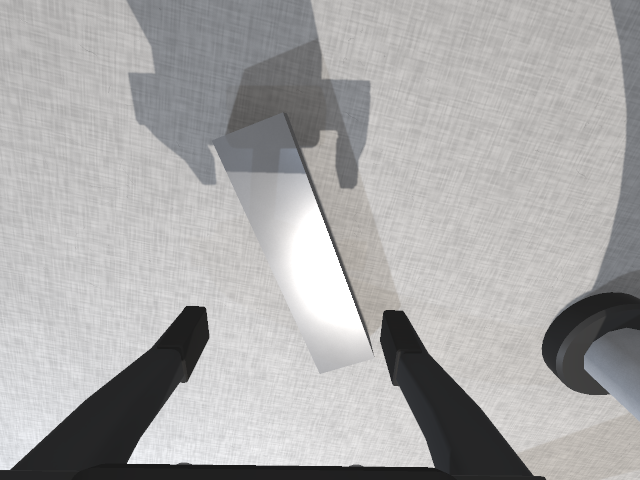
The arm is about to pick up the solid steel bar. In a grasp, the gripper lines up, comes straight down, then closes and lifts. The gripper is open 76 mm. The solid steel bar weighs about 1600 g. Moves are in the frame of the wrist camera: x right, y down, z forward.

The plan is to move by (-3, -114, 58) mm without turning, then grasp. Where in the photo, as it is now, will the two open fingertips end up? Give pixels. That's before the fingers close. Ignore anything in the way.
(236, 115) and (358, 119)

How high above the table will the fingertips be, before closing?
6 mm

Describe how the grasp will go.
It slips out as the fingers close.
